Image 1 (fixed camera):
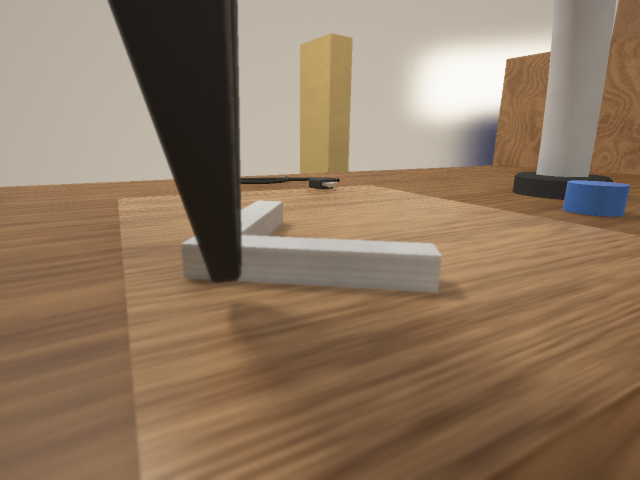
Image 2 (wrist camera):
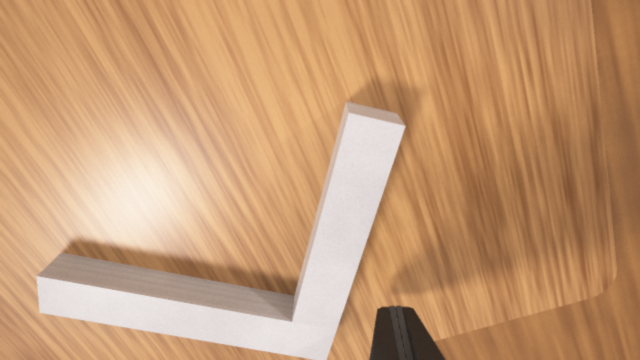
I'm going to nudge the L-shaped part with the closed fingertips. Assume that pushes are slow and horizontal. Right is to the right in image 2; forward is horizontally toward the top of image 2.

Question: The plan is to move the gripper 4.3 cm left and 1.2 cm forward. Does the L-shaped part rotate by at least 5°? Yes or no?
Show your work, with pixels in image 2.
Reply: The push goes from (394, 312) to (280, 287).
In image 2, it goes mostly left.
The center of mass is at (253, 274). Projected to the push's height, it's at (252, 278).
The push's line passes through the center of mass.
Pushing left, through the center of mass, slides it with almost no turn.
Answer: No
